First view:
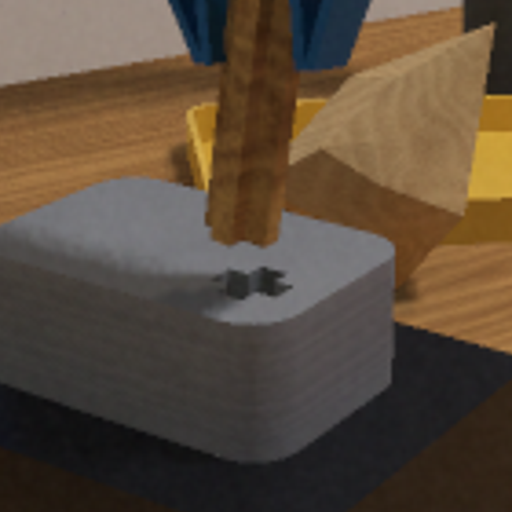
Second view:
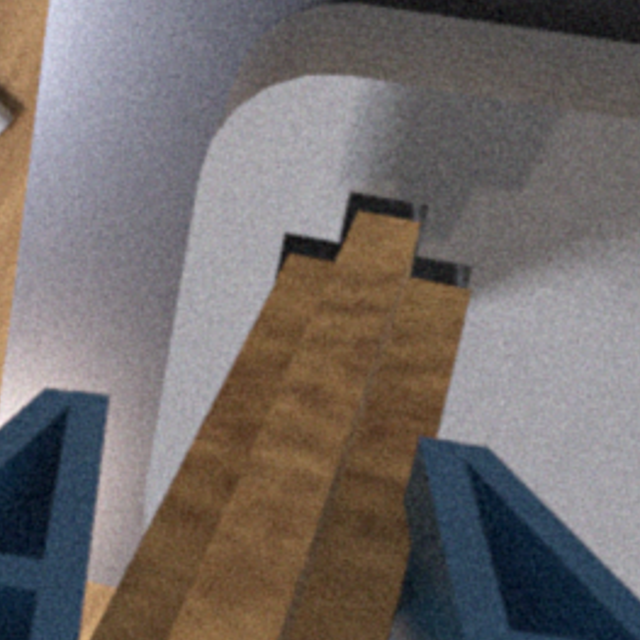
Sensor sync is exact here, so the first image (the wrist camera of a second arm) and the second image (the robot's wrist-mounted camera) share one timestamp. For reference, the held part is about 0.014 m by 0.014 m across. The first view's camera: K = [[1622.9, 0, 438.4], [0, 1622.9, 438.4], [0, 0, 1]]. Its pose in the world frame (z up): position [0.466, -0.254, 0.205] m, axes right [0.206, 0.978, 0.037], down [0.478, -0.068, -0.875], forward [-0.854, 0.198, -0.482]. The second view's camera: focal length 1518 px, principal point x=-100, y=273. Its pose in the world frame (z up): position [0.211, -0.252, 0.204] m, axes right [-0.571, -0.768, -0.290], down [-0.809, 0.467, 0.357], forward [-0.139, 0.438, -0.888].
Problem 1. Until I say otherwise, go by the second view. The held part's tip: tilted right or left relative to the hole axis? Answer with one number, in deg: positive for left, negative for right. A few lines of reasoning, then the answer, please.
Tip at x=374, y=295
30 mm back along its center line: x=305, y=482
If it were straight, that would be at x=369, y=473
The difference has a component of 63.8 px left
At about 16.57 px/mm, that's 63.8 / 16.57 = 3.9 mm
Its rear end leans asin(3.9 / 30) = 7° that way, so its tip points right
=> -7

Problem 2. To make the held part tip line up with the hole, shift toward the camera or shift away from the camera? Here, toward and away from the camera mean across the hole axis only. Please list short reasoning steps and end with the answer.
The second view: tip at x=374, y=295, hole at x=369, y=283
The first view: tip at x=240, y=235, hole at x=251, y=283
Let g be the gap along the axis, d the offset away from the second view's camera, and s the offset to the right in the second view
s ≈ 0.5 mm
In the second view it looks 0.9 mm out along the axis: 0.36 g + 0.93 d = 0.9
In the first view it looks 9.2 mm out along the axis: 0.92 g + 0.36 d + 0.18 s = 9.2
Solving: g = 11.2 mm, d = -3.4 mm
=> away

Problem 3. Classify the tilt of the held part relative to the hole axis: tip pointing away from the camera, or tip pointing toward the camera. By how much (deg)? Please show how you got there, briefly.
Tip at x=374, y=295
30 mm back along its center line: x=305, y=482
If it were straight, that would be at x=369, y=473
The difference has a component of 15.6 px away from the camera
At about 14.15 px/mm, that's 15.6 / 14.15 = 1.1 mm
Its rear end leans asin(1.1 / 30) = 2° that way, so its tip points toward the camera
=> toward, 2°

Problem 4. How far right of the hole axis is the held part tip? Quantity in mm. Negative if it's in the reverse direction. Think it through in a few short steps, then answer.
Tip at x=374, y=295, hole at x=369, y=283
Gap along the axis ≈ 11.3 mm
Pushed straight in, it lands at x=376, y=246
Its miss has a component of 5.5 px right
Scale that way ≈ 12.05 px/mm
Offset = 5.5 / 12.05 = 0.5 mm
=> 0.5

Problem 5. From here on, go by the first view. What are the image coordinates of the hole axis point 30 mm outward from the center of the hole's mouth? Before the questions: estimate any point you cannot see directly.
x=248, y=137

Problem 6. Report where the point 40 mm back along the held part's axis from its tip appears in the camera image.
x=265, y=32

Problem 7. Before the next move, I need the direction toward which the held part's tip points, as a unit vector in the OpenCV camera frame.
[-0.17, 0.86, 0.48]

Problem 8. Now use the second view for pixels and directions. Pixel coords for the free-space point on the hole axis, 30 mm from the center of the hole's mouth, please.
x=363, y=440

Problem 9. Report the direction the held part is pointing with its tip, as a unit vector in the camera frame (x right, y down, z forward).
[0.41, -0.38, 0.83]

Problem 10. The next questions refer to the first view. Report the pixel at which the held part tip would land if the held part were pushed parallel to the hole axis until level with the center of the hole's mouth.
x=242, y=288
